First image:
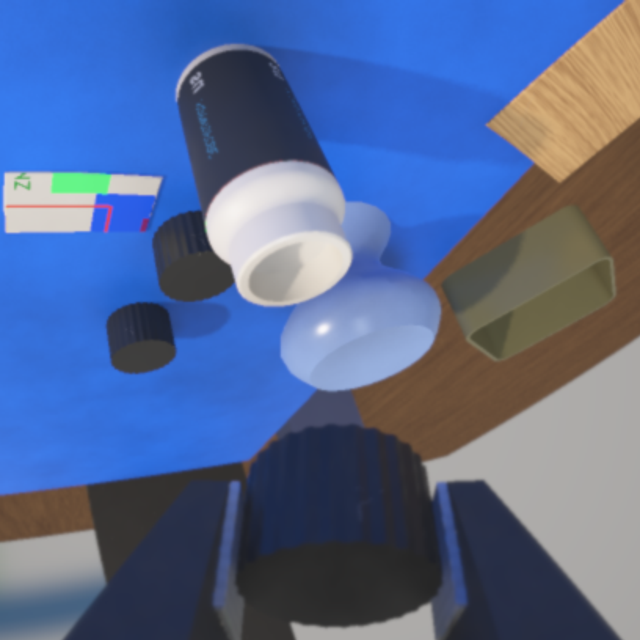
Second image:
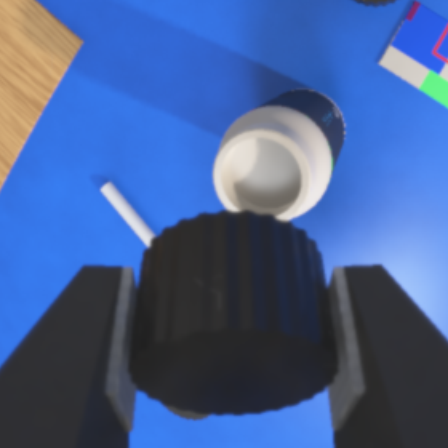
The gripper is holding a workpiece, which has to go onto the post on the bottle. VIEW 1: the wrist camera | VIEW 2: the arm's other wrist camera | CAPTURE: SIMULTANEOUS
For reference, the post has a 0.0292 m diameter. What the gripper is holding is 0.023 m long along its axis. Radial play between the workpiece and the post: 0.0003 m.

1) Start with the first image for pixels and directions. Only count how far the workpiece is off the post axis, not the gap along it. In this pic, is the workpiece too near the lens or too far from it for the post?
Too near

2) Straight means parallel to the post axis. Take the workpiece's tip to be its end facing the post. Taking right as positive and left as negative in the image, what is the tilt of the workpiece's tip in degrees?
13°

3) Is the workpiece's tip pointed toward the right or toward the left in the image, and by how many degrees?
Toward the right, 13°

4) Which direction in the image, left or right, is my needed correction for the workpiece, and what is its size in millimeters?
Right, 6.3 mm

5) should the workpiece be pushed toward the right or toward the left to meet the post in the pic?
toward the right

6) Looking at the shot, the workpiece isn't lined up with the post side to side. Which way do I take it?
Right

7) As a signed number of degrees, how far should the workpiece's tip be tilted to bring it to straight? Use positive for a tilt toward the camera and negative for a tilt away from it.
+30°

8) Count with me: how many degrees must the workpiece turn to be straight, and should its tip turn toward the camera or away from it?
30 degrees, toward the camera.

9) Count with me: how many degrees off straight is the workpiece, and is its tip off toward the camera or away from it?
30 degrees, away from the camera.
